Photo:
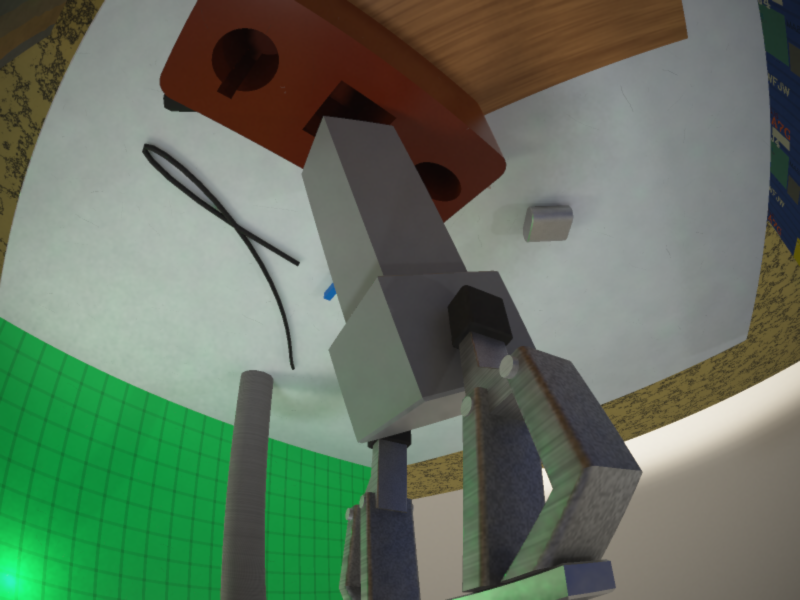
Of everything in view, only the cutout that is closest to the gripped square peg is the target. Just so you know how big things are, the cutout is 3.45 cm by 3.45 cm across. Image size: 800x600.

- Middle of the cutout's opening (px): (348, 123)
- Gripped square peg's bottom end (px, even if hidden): (345, 148)
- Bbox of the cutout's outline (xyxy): [302, 80, 396, 161]
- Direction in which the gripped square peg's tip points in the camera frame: [-0.33, -0.85, 0.41]
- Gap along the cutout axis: 23.9 mm
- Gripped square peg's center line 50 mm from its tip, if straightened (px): (340, 218)
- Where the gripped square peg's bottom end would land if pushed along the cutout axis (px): (347, 124)
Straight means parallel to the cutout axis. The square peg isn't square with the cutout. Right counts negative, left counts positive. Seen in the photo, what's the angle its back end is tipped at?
-18°
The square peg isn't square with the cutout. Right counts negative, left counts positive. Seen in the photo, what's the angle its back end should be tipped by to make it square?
18°
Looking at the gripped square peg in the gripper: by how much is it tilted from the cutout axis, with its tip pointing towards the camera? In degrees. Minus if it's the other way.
+9
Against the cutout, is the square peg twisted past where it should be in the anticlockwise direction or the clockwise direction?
anticlockwise
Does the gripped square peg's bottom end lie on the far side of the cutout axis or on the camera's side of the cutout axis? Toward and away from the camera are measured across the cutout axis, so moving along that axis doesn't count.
Far side
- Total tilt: 20°
